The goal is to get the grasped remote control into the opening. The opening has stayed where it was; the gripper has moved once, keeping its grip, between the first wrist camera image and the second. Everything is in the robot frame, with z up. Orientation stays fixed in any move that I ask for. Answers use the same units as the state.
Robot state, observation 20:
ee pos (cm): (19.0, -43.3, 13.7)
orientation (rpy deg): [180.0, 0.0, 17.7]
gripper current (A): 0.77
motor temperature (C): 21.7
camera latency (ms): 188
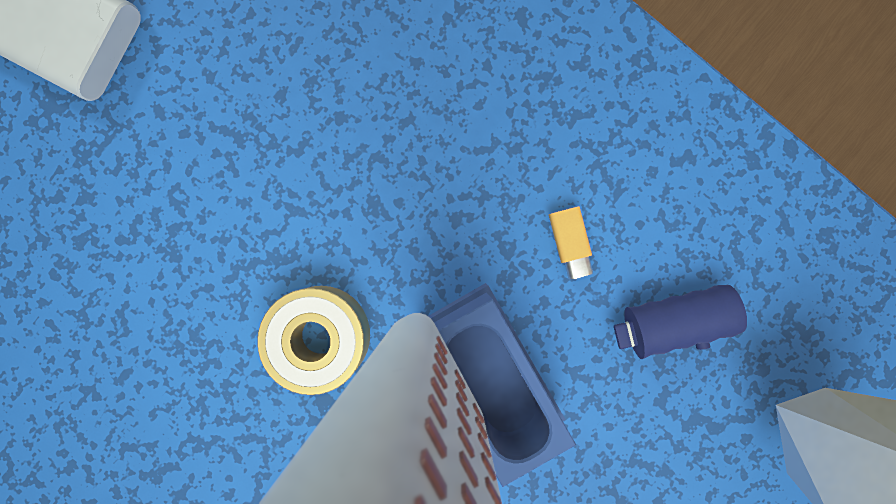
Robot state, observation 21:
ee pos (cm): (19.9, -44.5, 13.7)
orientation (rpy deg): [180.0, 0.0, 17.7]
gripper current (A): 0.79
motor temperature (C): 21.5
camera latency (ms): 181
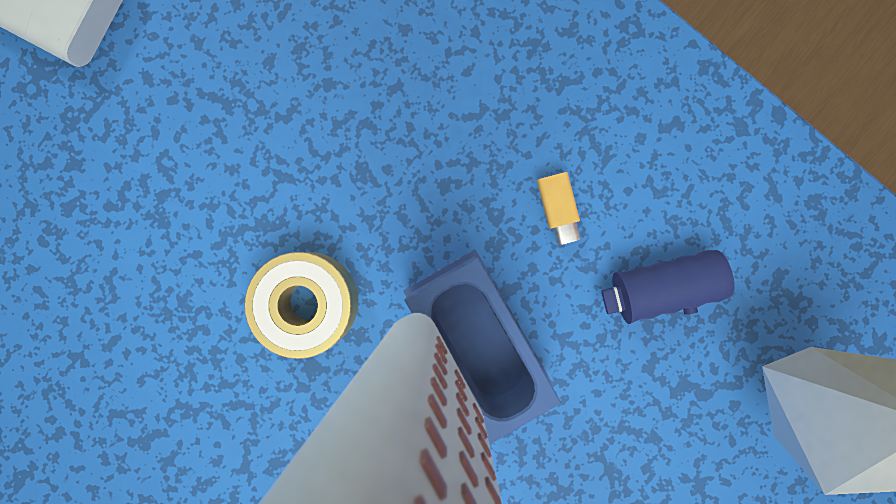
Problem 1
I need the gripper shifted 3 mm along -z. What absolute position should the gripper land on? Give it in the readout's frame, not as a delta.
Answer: (19.9, -44.5, 13.4)
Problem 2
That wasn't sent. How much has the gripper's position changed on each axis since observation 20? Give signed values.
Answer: (0.9, -1.2, 0.0)
